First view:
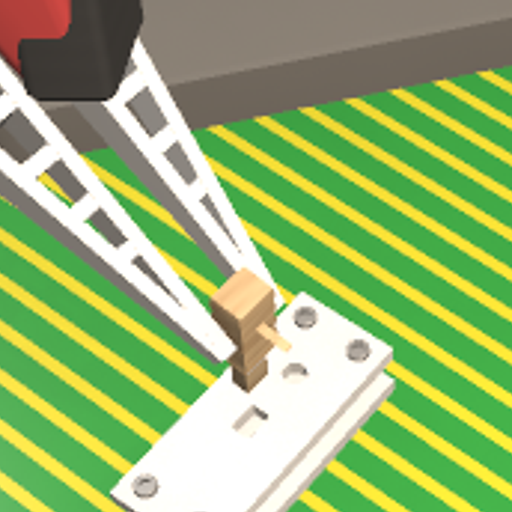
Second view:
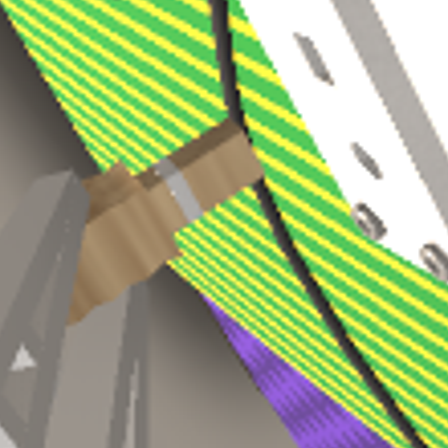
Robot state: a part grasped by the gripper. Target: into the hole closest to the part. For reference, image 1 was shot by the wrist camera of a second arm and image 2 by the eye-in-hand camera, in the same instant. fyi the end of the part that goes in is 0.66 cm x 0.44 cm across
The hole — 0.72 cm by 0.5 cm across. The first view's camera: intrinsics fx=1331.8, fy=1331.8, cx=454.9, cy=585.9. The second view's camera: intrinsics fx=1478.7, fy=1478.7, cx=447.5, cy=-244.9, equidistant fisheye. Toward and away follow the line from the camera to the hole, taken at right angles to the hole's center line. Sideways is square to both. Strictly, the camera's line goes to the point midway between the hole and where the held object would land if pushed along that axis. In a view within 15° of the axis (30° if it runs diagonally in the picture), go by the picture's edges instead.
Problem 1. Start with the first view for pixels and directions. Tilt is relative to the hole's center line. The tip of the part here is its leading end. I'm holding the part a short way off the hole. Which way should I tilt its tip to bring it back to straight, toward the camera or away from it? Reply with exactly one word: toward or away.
toward

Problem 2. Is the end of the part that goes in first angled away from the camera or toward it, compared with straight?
away

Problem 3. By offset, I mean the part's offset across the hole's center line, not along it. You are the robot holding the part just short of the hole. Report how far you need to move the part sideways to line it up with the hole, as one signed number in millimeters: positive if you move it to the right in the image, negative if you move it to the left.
-2.0 mm

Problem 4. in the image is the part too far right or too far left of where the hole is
too far right

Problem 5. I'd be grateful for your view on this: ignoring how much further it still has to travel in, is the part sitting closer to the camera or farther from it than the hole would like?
farther

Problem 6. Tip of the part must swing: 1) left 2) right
2

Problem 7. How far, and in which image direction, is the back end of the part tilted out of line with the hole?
2.9° to the right

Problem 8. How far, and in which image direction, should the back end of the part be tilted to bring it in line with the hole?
2.9° to the left
